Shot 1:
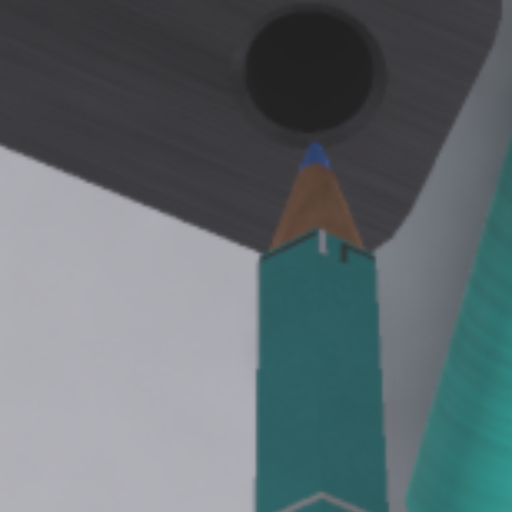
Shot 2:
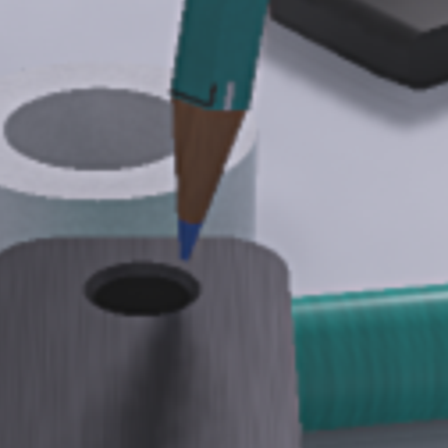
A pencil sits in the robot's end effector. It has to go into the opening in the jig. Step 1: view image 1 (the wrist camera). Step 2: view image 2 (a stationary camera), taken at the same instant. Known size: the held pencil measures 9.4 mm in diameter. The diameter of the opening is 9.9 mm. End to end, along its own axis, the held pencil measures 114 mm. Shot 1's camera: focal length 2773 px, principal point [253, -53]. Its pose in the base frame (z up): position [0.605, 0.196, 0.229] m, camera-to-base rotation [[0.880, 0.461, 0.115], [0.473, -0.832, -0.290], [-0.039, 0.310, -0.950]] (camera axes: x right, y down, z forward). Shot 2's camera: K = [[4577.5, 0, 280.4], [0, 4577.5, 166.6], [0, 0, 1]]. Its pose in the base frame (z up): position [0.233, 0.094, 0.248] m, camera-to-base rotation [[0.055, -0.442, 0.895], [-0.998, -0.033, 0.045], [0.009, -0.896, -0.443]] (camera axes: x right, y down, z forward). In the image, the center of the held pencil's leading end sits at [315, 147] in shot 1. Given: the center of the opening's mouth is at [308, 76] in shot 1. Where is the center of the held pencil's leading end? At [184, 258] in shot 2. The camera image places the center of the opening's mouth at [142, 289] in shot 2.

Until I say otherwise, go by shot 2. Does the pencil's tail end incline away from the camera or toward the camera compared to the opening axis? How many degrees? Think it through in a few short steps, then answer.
If it were straight, the pencil would be seen about 63° from end-on
It's seen about 68° from end-on
Its tail end leans 68 - 63 = 5° away from the camera, so its leading end points toward the camera
Final answer: away, 5 degrees

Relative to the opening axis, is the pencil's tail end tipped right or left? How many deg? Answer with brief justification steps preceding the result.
Leading end at [184, 258]
20 mm back along its center line: [214, 73]
If it were straight, that would be at [184, 78]
The difference has a component of 30.3 px right
At about 10.12 px/mm, that's 30.3 / 10.12 = 3.0 mm
Its tail end leans asin(3.0 / 20) = 9° that way, so its leading end points left
Final answer: right, 9 degrees

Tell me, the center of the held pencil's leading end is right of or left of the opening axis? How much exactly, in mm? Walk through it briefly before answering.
Leading end at [184, 258], opening at [142, 289]
Gap along the axis ≈ 2.1 mm
Pushed straight in, it lands at [184, 277]
Its miss has a component of 42.2 px right
Scale that way ≈ 9.96 px/mm
Offset = 42.2 / 9.96 = 4.2 mm
Final answer: right, 4.2 mm

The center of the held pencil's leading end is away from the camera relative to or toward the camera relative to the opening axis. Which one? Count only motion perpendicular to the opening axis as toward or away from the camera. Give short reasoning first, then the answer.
Shot 2: leading end at [184, 258], opening at [142, 289]
Shot 1: leading end at [315, 147], opening at [308, 76]
Let g be the gap along the axis, d the offset away from shot 2's camera, and s the offset to the right in shot 2
s ≈ 4.2 mm
In shot 2 it looks 3.0 mm out along the axis: 0.88 g + 0.47 d = 3.0
In shot 1 it looks 0.8 mm across the axis (right is positive): 0.93 d - 0.36 s = 0.8
Solving: g = 2.1 mm, d = 2.5 mm
Final answer: away

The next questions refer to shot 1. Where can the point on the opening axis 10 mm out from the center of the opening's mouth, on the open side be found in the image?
[305, 125]

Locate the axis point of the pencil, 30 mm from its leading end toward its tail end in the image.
[319, 391]

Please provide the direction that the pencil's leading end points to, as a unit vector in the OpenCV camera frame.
[0.01, -0.47, 0.88]

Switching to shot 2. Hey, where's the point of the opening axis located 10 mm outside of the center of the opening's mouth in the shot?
[141, 199]

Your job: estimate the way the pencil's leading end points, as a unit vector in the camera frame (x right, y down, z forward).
[-0.16, 0.92, 0.35]

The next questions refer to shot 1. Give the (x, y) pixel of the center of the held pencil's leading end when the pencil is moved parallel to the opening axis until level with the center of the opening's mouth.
[315, 137]

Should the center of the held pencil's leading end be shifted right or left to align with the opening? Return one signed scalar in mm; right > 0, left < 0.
-0.8

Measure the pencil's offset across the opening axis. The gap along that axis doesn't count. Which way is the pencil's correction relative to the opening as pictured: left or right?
Left
